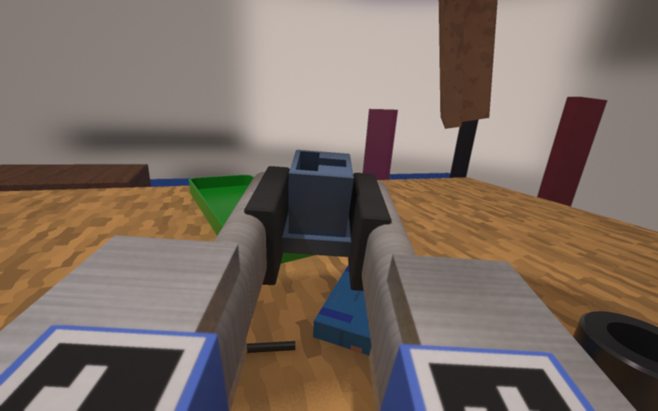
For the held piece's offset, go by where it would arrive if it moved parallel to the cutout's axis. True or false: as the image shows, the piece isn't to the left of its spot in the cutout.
True
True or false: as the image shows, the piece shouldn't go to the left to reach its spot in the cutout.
False
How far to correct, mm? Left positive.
33.9 mm
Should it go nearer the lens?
Yes
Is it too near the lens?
No
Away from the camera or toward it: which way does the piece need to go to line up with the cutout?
toward
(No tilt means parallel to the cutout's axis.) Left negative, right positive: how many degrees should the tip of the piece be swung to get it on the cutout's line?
-16°
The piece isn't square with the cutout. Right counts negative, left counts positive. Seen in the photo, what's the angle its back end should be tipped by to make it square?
-16°
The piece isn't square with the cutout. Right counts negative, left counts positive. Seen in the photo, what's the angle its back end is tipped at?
16°
